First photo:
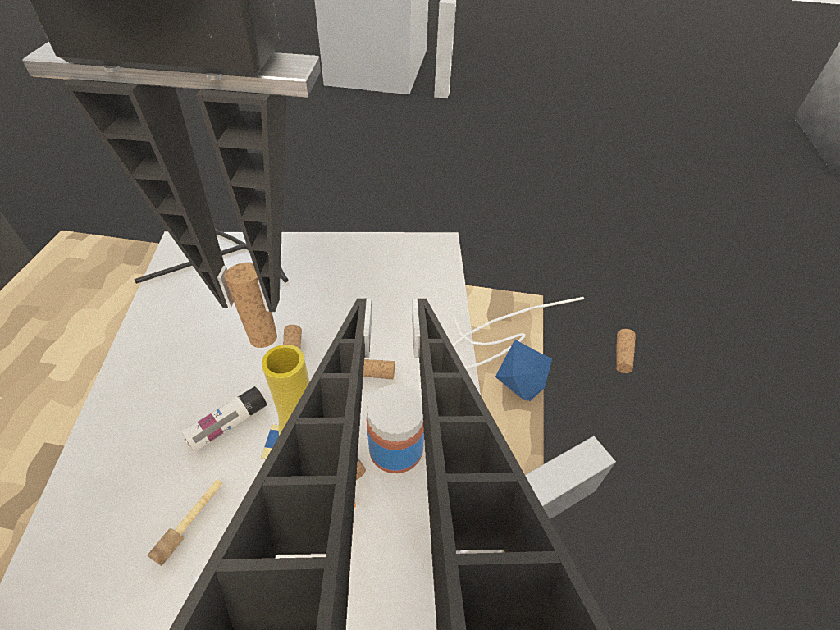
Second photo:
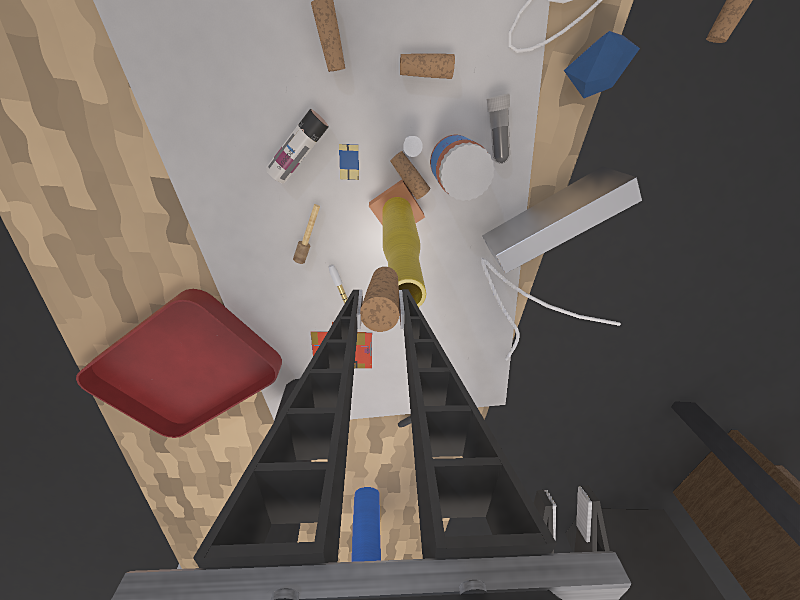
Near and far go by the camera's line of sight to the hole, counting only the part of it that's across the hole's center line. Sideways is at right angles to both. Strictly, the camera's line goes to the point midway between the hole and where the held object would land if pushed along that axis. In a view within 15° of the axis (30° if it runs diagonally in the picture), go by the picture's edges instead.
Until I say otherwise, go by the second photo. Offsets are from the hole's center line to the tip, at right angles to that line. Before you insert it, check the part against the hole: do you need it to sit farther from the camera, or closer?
Farther
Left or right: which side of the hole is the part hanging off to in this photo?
left
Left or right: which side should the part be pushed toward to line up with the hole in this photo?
right
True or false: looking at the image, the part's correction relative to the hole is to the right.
True
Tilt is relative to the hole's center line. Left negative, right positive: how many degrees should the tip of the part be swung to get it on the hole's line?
-3°
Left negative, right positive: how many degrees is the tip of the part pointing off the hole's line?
3°
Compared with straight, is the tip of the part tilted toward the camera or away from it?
The tip is tilted 7° away from the camera.
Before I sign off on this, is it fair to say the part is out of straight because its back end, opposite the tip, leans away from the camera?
No
